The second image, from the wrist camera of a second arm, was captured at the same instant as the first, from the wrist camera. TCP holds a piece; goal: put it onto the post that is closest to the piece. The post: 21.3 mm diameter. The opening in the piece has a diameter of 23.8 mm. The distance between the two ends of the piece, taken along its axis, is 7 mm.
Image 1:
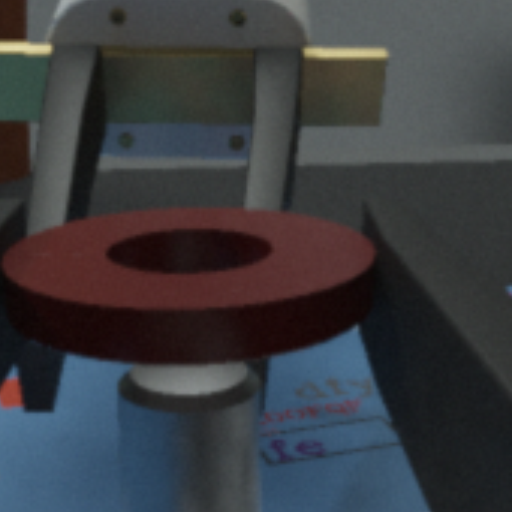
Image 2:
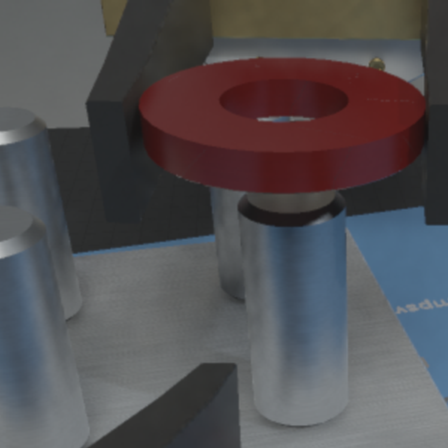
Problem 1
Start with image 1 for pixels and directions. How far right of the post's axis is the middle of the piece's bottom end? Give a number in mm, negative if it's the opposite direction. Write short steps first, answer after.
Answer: Bottom at x=191, y=298, post at x=189, y=370
Gap along the axis ≈ 11.2 mm
Pushed straight on, it lands at x=192, y=370
Its miss has a component of 3.4 px right
Scale that way ≈ 6.79 px/mm
Offset = 3.4 / 6.79 = 0.5 mm
Final answer: 0.5

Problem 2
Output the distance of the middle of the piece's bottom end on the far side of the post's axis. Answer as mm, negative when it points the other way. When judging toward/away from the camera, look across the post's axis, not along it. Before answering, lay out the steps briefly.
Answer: Image 1: bottom at x=191, y=298, post at x=189, y=370
Image 2: bottom at x=285, y=138, post at x=291, y=194
Let g be the gap along the axis, d the offset away from image 1's camera, and s the offset to the right in image 1
s ≈ 0.5 mm
In image 1 it looks 10.3 mm out along the axis: 0.93 g + 0.38 d = 10.3
In image 2 it looks 10.3 mm out along the axis: 0.92 g - 0.4 d + 0.02 s = 10.3
Solving: g = 11.1 mm, d = -0.1 mm
Final answer: -0.1
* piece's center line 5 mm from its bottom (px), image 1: x=190, y=265
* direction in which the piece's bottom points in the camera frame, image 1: [0.02, 0.96, 0.29]
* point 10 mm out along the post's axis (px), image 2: x=288, y=144
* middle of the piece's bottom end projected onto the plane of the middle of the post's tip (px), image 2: x=288, y=194
